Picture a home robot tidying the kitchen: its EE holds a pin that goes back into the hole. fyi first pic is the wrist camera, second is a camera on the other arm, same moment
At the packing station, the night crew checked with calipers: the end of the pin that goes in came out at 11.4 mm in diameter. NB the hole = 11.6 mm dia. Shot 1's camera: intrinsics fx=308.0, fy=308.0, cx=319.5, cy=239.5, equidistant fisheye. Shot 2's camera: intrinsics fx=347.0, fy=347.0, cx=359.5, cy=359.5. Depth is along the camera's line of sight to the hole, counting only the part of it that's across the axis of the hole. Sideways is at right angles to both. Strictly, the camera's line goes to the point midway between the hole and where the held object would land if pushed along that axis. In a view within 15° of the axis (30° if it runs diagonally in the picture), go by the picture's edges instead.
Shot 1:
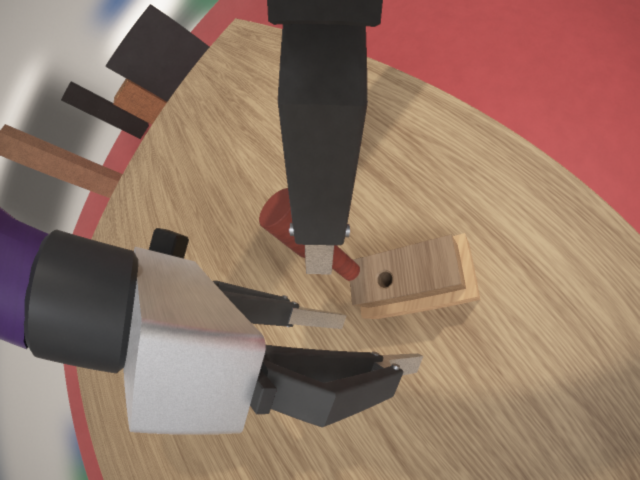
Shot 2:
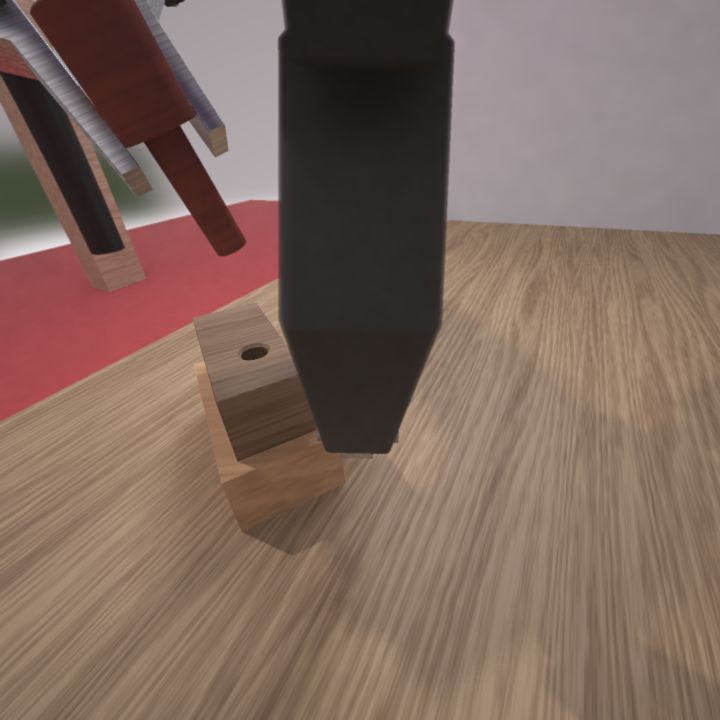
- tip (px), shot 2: [232, 247]
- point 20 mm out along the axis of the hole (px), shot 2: [242, 309]
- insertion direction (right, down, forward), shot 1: [0.54, 0.25, 0.80]
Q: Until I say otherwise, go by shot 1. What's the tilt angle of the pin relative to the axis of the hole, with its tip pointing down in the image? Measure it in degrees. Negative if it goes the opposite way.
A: 14
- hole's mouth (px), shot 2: [253, 351]
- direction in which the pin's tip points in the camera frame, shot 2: [0.30, 0.67, 0.68]
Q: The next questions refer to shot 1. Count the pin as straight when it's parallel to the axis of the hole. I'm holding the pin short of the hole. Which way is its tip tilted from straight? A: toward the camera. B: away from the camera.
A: A
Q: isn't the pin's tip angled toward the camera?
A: yes
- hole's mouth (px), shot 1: [384, 279]
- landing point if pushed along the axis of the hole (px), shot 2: [258, 353]
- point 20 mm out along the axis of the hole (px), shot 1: [373, 275]
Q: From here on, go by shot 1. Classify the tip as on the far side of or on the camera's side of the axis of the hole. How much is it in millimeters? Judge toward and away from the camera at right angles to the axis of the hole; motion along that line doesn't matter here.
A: far side, 2 mm
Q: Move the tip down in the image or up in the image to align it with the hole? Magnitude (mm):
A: up, 3 mm
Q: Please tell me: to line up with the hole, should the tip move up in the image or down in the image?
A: up
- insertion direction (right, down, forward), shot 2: [0.05, 0.83, 0.55]
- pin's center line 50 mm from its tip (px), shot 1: [297, 224]
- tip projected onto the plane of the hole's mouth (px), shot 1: [380, 282]
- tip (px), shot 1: [351, 271]
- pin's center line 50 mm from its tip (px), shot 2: [126, 75]
